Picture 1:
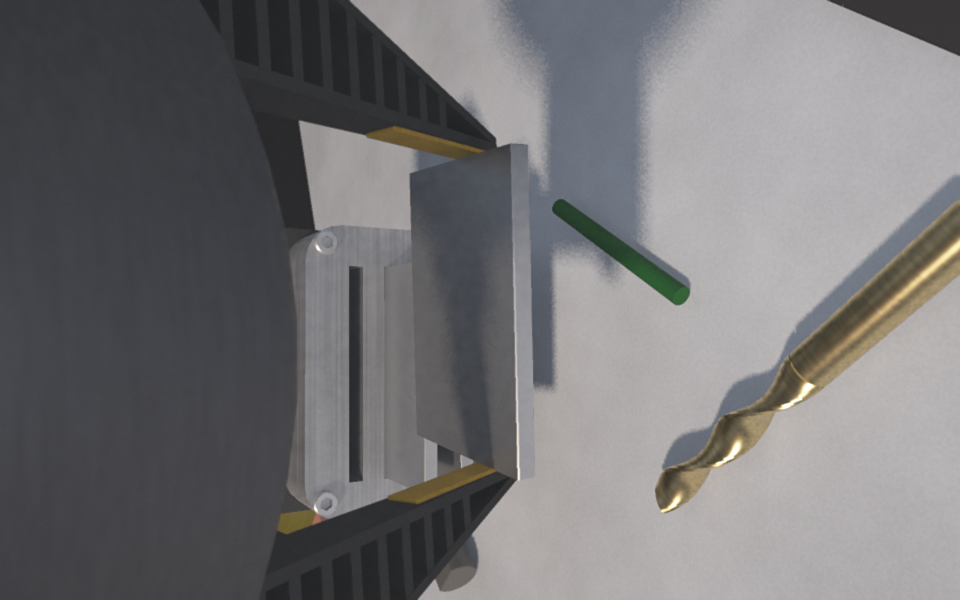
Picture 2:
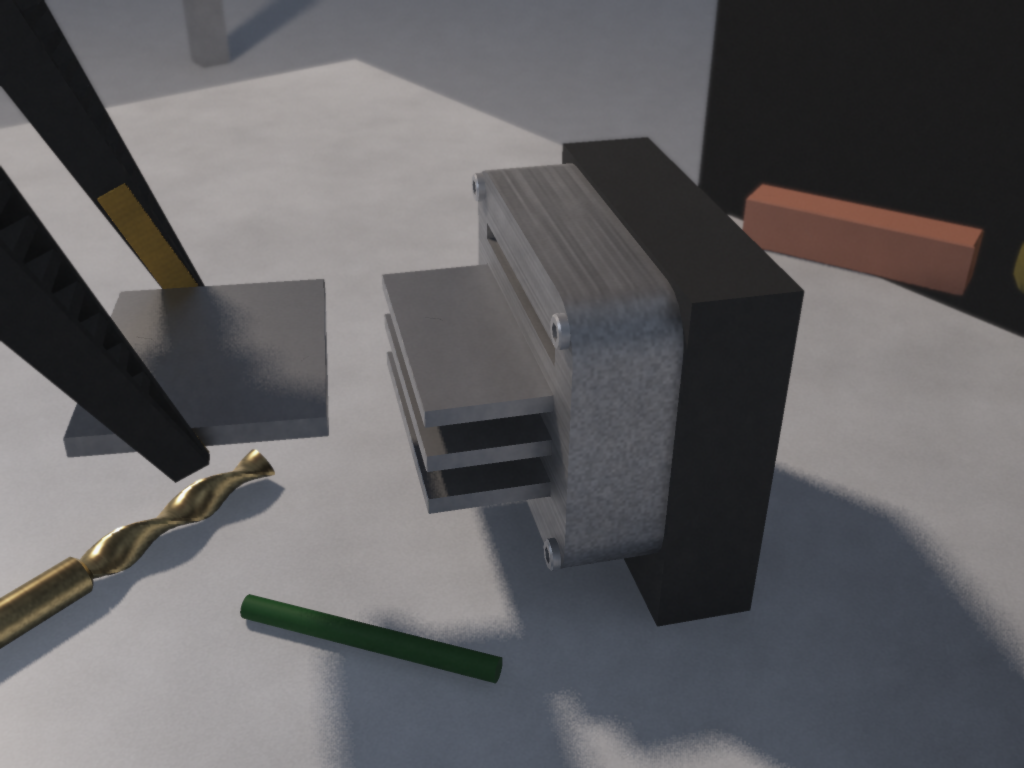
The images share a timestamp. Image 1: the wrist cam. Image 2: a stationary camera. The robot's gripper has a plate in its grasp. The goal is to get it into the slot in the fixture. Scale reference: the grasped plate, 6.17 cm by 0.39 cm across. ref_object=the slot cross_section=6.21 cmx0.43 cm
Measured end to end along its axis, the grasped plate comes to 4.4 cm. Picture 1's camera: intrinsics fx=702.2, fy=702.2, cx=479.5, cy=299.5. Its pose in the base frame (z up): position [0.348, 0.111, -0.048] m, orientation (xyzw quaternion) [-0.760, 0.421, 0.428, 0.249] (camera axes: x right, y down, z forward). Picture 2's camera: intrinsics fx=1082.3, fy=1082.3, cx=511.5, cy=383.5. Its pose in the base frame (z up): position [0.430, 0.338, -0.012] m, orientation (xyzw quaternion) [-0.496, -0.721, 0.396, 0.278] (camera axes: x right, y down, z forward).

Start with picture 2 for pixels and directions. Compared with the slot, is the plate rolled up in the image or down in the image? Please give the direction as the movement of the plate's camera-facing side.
Up

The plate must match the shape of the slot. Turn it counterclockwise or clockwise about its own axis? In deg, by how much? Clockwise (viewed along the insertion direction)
Clockwise, 3.7 degrees

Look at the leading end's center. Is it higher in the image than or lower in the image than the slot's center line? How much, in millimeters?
Lower, 8.4 mm

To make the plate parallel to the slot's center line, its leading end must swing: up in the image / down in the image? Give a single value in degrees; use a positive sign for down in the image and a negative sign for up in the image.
-2.2

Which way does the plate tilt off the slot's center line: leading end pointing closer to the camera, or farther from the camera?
Closer

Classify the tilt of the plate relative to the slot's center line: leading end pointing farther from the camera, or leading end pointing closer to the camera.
Closer

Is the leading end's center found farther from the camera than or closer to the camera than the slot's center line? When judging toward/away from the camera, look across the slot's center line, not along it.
Closer

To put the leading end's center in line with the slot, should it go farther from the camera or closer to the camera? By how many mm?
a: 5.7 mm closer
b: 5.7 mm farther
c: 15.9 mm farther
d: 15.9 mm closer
c
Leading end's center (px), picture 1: (420, 304)
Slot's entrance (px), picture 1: (356, 373)
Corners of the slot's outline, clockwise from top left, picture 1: (349, 265), (363, 266), (363, 481), (349, 482)
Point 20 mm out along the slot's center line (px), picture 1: (383, 376)
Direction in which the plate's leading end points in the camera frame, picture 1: [-0.51, -0.03, 0.86]
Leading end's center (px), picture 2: (326, 347)
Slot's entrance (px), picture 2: (517, 287)
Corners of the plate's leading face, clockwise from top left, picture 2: (324, 278), (325, 294), (329, 436), (327, 417)
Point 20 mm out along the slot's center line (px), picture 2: (427, 296)
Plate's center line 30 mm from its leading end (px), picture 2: (170, 359)
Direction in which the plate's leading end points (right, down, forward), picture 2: [0.99, -0.08, 0.14]
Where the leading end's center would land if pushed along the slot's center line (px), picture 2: (538, 324)
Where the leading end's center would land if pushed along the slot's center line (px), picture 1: (355, 311)
